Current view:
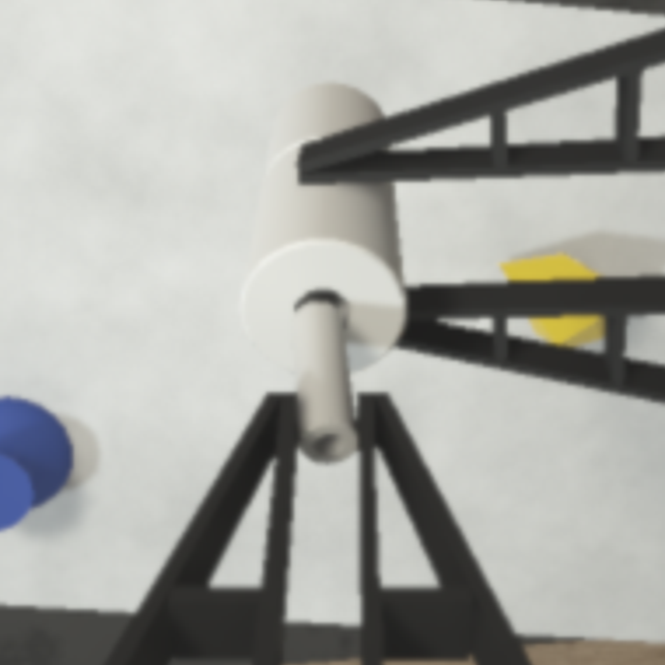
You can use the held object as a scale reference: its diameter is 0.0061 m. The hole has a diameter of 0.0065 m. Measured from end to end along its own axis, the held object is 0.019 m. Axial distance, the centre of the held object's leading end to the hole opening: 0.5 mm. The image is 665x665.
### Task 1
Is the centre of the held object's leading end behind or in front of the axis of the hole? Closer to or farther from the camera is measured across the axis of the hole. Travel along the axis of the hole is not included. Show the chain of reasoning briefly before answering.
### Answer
Tip at [316, 322], hole at [323, 313]
Gap along the axis ≈ 0.5 mm
Pushed straight in, it lands at [317, 319]
Its miss has a component of 6.8 px away from the viewer
Scale that way ≈ 6.9 px/mm
Offset = 6.8 / 6.9 = 1.0 mm
So: Behind
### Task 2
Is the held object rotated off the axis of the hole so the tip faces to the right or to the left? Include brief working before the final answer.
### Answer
Tip at [316, 322]
10 mm back along its center line: [322, 380]
If it were straight, that would be at [314, 375]
The difference has a component of 9.0 px to the right
At about 9.06 px/mm, that's 9.0 / 9.06 = 1.0 mm
Its rear end leans asin(1.0 / 10) = 6° that way, so its tip points to the left
So: Left
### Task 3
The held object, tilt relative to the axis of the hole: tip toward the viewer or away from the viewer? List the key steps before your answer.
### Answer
If it were straight, the held object would be seen about 35° from end-on
It's seen about 40° from end-on
Its rear end leans 40 - 35 = 5° away from the viewer, so its tip points toward the viewer
So: Toward
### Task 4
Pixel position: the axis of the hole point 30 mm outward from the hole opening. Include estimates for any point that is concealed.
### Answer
[314, 504]
